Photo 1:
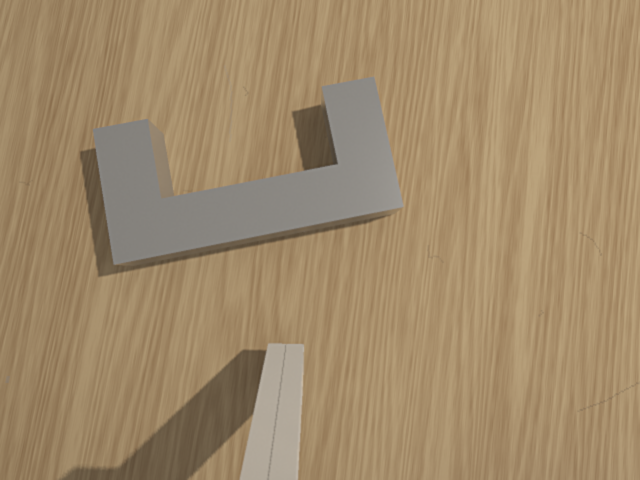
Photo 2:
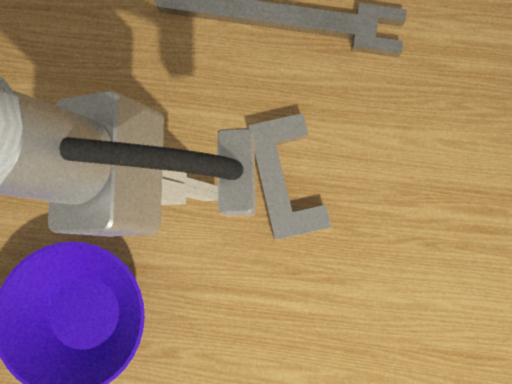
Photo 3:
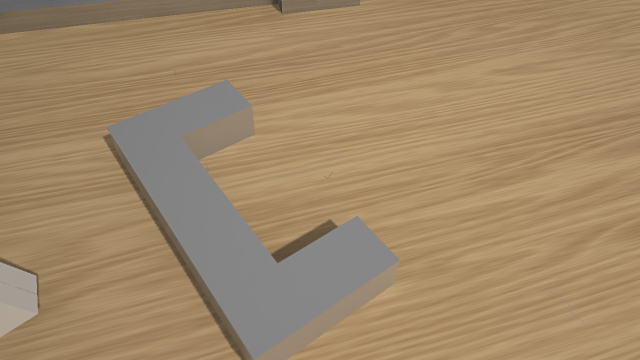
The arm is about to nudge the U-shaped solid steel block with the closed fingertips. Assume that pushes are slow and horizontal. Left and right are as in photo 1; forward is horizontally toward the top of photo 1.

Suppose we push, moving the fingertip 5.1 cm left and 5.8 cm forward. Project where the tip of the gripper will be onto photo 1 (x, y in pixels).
[166, 219]

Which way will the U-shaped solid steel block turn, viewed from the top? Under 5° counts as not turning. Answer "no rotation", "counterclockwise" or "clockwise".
clockwise

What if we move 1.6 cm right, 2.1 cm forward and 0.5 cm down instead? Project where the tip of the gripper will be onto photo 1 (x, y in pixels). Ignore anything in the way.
[325, 307]

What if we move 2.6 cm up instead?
[281, 375]

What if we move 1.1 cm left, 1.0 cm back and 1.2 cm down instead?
[262, 378]
